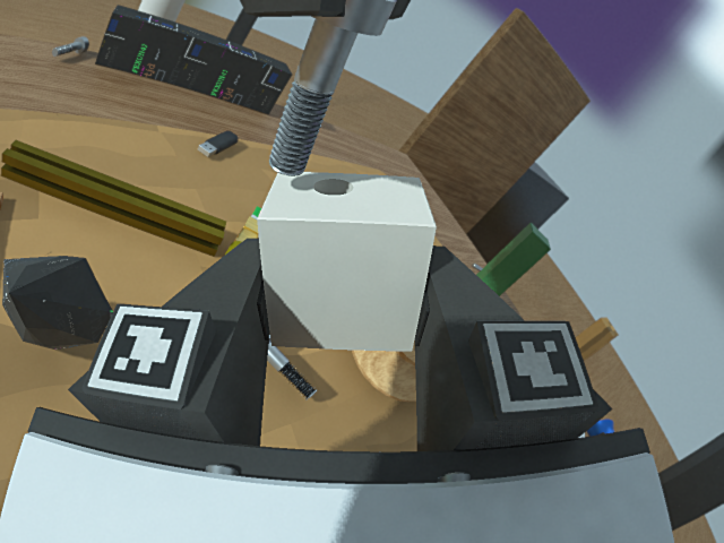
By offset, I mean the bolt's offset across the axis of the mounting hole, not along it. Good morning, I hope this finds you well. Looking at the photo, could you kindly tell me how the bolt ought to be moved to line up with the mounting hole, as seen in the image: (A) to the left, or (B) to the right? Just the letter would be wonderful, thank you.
B
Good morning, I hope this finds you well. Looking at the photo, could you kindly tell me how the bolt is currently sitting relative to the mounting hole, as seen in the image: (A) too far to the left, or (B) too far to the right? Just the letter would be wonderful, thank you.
A
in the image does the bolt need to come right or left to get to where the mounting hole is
right
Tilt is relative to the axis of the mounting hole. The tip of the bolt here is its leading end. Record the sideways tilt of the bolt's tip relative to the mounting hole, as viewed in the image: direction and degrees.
Left, 17°
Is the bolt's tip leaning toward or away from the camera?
It's leaning away from the camera.
